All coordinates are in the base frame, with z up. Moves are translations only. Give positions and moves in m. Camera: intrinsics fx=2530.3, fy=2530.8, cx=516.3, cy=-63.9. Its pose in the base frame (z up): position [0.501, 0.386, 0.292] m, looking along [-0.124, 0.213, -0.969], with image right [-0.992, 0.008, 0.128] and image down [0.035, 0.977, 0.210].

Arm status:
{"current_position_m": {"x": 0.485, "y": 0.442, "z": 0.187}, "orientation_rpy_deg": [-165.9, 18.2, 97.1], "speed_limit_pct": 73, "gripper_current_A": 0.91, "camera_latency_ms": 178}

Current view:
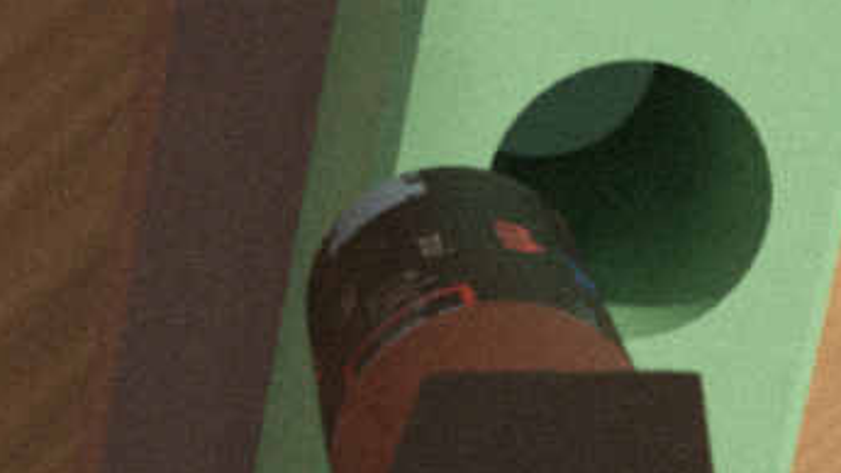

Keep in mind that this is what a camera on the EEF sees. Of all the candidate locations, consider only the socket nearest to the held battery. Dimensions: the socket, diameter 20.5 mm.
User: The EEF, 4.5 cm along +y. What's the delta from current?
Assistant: {"x": 0.000, "y": 0.045, "z": 0.000}
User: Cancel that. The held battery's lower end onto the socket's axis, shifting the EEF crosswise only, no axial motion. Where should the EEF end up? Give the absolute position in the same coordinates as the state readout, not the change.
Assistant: {"x": 0.471, "y": 0.440, "z": 0.187}
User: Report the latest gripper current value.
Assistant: 0.91 A
